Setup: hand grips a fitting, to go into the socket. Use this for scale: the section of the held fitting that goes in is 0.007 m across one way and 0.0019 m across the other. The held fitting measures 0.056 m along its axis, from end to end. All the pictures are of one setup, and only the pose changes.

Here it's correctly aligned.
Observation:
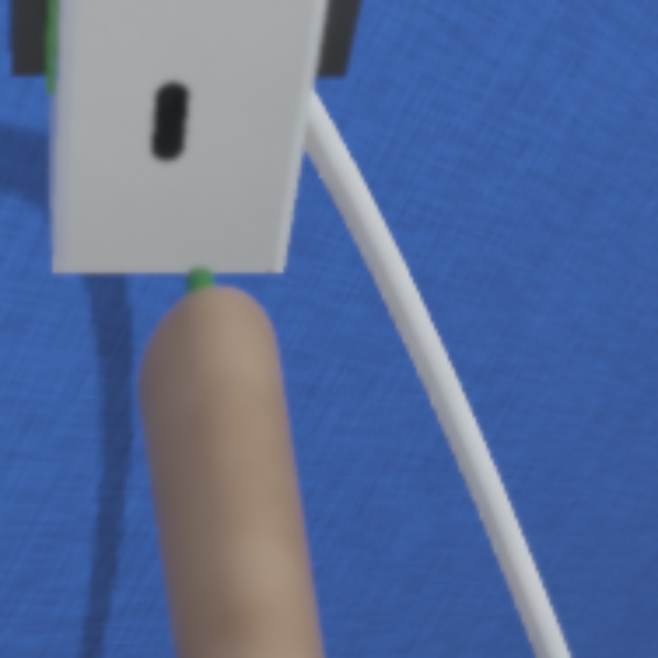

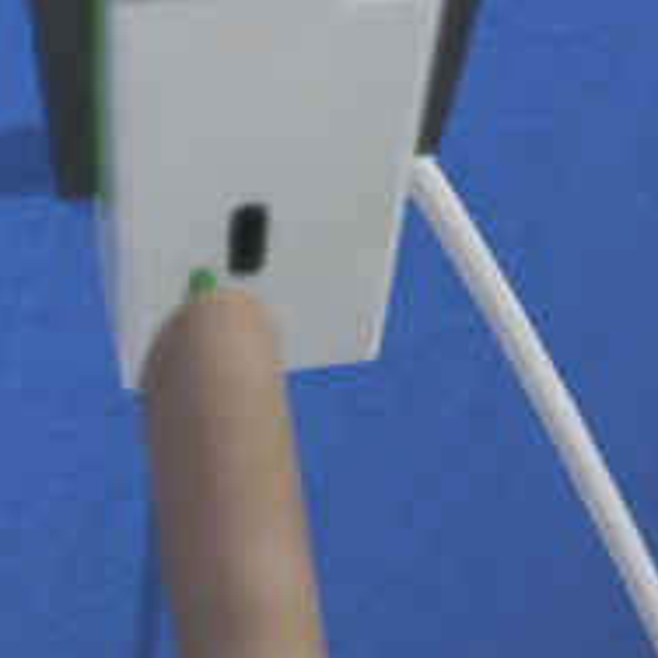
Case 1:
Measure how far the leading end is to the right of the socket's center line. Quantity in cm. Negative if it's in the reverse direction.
-0.45
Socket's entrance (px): (247, 241)
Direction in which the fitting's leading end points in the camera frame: [-0.03, -0.67, 0.74]

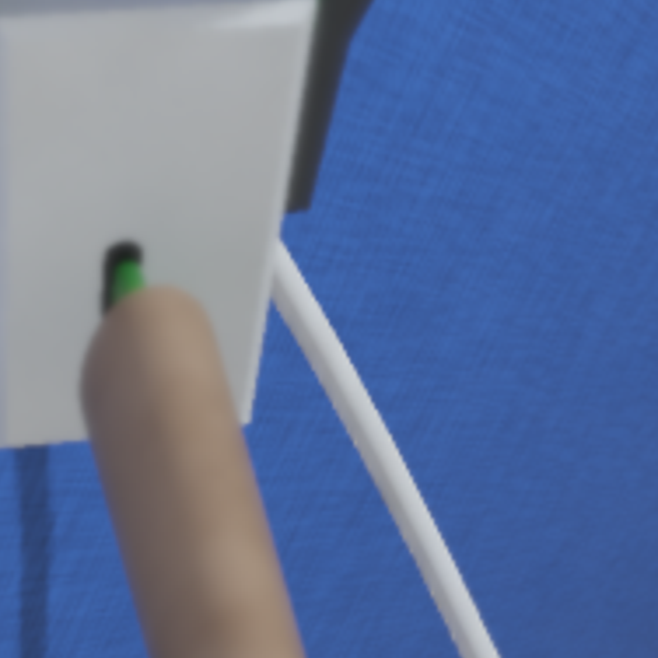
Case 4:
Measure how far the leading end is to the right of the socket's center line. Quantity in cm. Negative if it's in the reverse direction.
0.01
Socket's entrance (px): (121, 283)
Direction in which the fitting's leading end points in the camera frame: [-0.15, -0.68, 0.72]

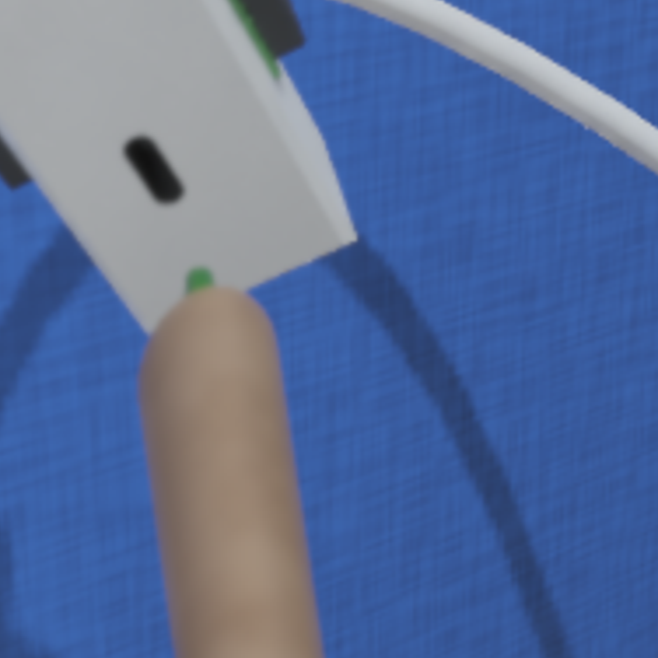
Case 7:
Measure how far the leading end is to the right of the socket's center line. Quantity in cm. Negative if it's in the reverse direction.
0.11
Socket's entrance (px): (154, 170)
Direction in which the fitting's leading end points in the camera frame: [-0.03, -0.67, 0.74]

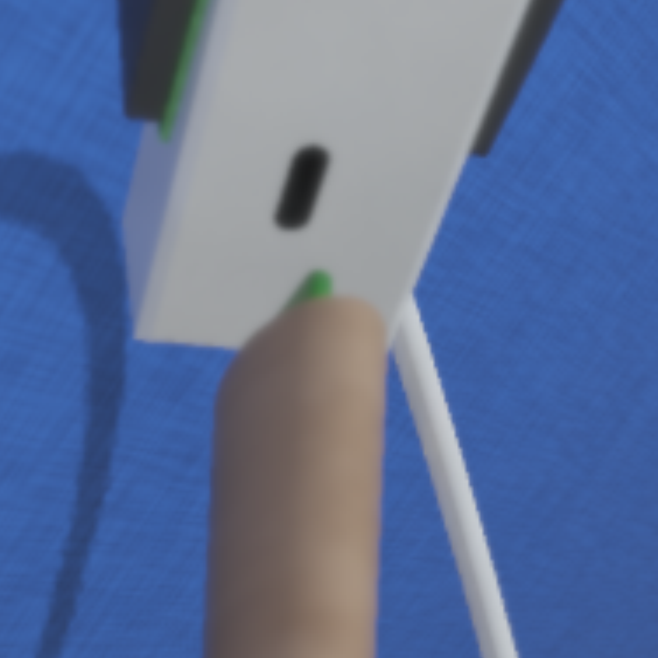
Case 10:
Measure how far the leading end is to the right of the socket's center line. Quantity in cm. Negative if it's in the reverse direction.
-0.18
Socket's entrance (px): (301, 188)
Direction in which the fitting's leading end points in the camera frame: [0.15, -0.67, 0.73]

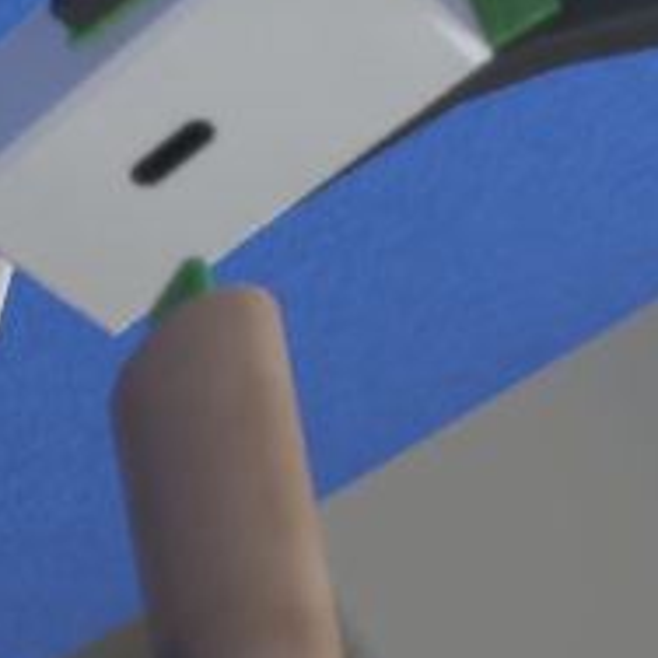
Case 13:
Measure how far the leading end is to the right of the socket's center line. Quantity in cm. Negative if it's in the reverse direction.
-0.12
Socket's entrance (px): (172, 153)
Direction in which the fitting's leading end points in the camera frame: [-0.07, -0.70, 0.71]

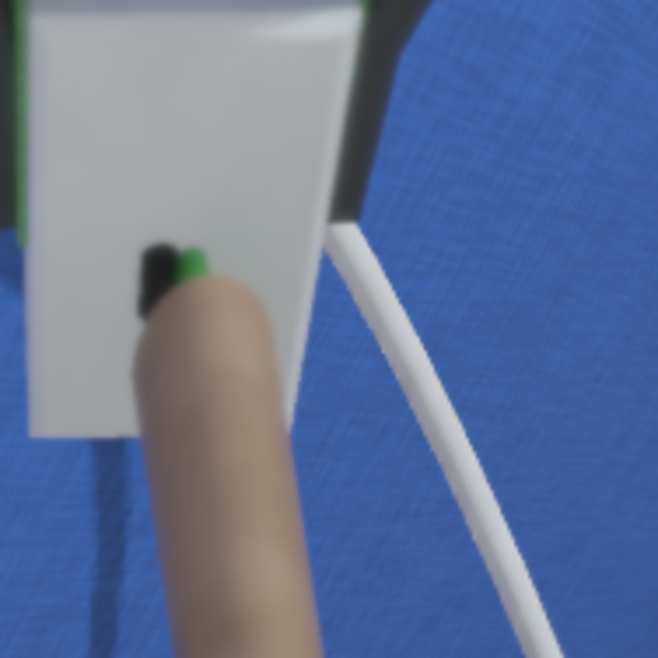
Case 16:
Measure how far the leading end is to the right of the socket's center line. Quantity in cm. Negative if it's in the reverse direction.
0.22
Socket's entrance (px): (158, 284)
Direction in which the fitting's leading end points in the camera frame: [-0.05, -0.72, 0.70]

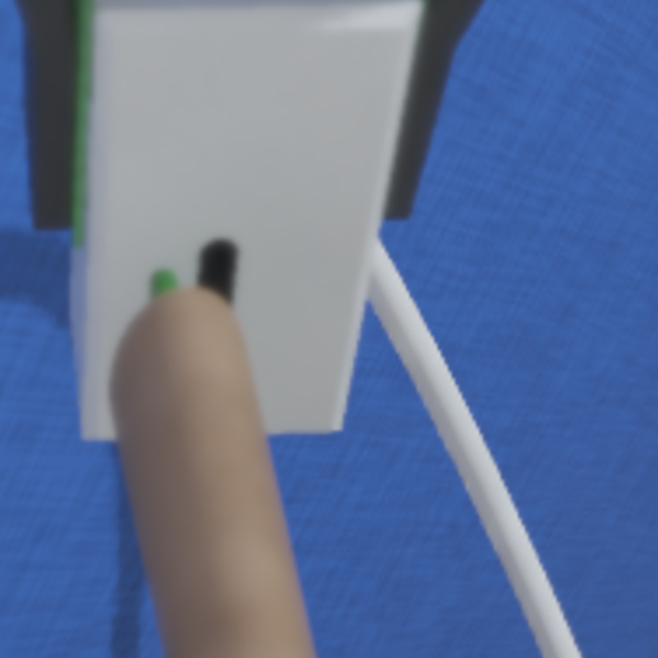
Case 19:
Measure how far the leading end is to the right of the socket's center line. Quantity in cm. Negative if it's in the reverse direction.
-0.41
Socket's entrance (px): (216, 281)
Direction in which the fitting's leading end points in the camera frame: [-0.09, -0.66, 0.74]
